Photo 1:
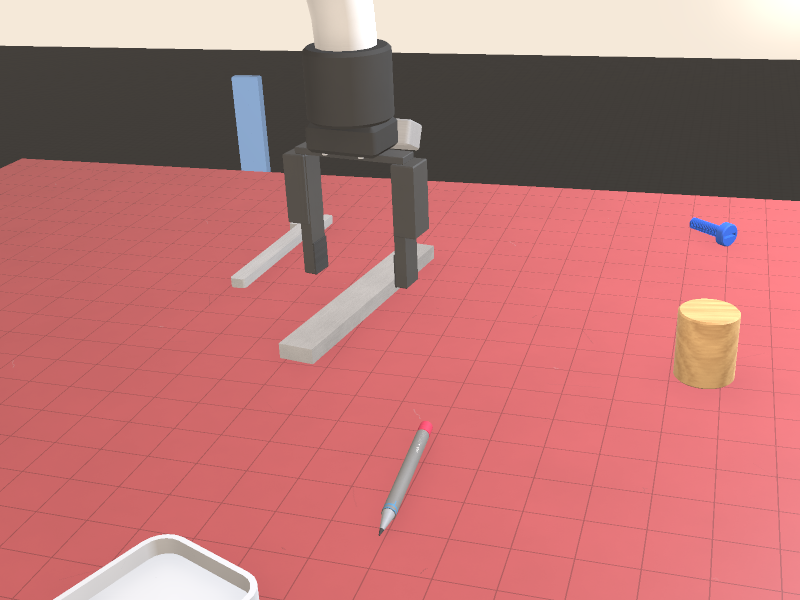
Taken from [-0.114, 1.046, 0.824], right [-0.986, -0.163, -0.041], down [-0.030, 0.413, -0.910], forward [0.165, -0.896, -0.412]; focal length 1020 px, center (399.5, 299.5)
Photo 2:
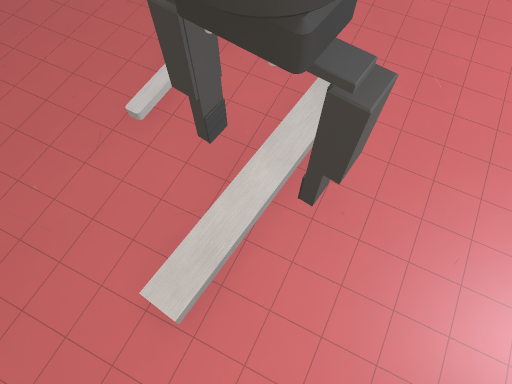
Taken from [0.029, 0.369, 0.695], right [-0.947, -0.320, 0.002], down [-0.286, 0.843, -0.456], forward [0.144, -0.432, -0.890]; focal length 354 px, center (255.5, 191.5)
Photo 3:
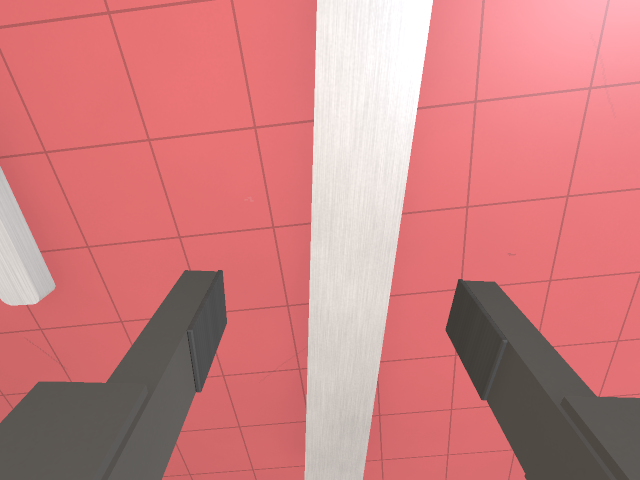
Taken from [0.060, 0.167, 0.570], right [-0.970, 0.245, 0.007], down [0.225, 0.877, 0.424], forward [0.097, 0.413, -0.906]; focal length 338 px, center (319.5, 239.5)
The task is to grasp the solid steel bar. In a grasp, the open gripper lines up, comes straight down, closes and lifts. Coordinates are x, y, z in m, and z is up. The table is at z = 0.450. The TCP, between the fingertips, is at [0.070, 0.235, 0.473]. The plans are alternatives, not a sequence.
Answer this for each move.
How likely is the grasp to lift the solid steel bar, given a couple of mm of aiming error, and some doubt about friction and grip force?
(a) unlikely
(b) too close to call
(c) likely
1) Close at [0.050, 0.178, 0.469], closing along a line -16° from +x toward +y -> a
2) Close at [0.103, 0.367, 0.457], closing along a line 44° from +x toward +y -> a
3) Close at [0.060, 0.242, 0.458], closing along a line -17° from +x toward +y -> c
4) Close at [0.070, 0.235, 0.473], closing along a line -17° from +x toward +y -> a
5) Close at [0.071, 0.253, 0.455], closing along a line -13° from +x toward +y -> c
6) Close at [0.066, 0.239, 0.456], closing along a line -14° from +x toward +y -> c
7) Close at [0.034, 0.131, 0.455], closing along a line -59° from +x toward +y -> a
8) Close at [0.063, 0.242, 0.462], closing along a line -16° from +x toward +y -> b
